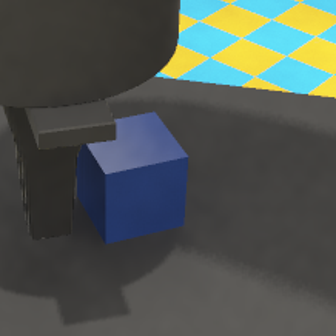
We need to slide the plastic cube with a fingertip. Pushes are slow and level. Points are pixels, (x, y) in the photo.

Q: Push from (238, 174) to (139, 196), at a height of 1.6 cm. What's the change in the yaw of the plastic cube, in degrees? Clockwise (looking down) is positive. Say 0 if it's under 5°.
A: 43
